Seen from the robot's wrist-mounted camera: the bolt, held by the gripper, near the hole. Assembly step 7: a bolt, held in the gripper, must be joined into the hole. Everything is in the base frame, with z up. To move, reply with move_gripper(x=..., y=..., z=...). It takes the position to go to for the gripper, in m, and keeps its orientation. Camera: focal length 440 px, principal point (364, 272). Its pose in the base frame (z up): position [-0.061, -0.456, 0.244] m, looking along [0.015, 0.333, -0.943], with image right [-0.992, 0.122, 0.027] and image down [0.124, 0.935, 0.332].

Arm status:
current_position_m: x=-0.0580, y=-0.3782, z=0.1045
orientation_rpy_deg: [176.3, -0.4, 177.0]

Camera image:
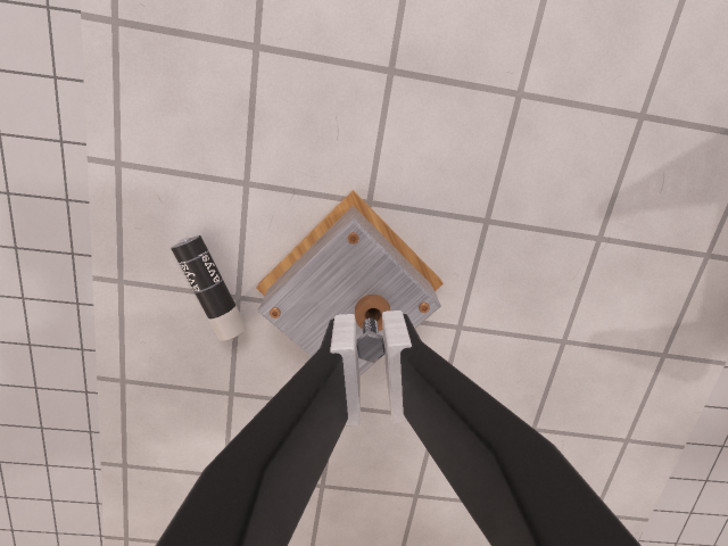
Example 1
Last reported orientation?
[176.3, -0.4, 177.0]

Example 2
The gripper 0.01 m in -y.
move_gripper(x=-0.0580, y=-0.3882, z=0.1045)
